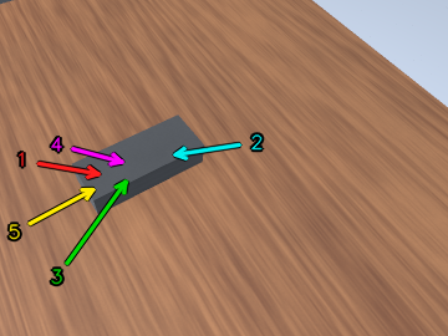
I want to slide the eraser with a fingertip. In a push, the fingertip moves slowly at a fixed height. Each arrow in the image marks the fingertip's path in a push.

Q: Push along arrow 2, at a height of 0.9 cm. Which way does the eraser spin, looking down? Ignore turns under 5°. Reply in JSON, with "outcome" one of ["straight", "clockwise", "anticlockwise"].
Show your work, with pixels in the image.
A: The push goes from [239, 144] to [175, 154].
In the image, it goes mostly left.
The center of mass is at [139, 162].
The push's line passes through the center of mass.
Pushing left, through the center of mass, slides it with almost no turn.
Answer: {"outcome": "straight"}
